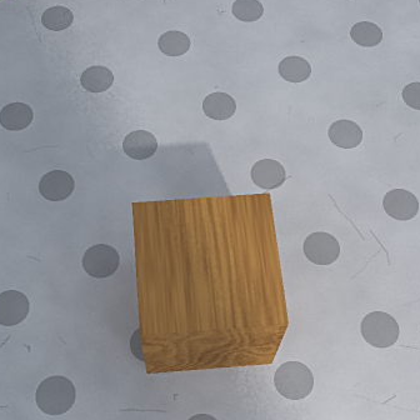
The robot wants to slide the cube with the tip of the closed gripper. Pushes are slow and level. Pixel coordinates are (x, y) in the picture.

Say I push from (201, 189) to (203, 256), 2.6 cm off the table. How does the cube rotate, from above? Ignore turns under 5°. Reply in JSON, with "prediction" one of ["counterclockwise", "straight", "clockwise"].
{"prediction": "straight"}
